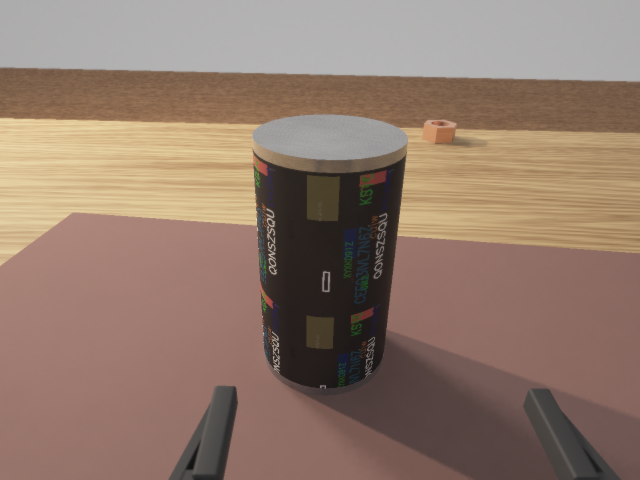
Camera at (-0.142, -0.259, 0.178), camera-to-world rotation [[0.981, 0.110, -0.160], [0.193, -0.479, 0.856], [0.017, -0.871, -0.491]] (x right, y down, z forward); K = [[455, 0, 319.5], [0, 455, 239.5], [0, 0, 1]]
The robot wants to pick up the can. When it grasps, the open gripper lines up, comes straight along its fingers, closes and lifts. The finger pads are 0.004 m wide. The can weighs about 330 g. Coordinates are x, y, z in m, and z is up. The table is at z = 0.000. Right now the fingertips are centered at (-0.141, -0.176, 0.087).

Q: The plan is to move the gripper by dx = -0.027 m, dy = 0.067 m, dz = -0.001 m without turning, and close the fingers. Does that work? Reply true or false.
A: false
